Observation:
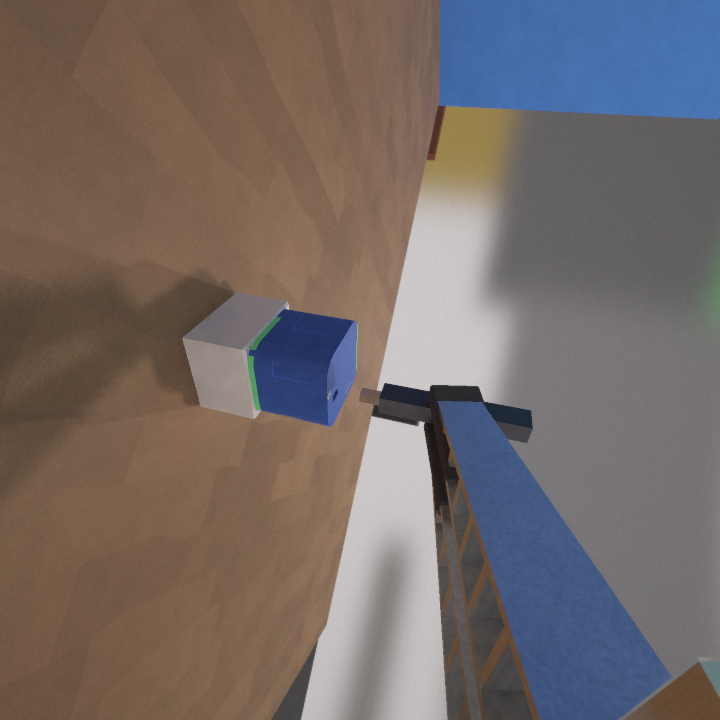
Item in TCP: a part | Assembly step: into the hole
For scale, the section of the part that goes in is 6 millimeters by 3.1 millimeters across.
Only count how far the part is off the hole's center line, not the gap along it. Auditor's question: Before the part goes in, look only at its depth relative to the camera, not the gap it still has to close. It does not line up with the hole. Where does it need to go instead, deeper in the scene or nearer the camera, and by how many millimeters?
Deeper in the scene, 2.3 mm
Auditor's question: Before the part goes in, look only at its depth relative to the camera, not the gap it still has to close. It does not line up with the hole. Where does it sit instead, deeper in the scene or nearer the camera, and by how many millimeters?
Nearer the camera, 2.3 mm
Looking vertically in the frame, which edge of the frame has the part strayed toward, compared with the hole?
The top edge
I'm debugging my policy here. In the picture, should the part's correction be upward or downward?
Downward
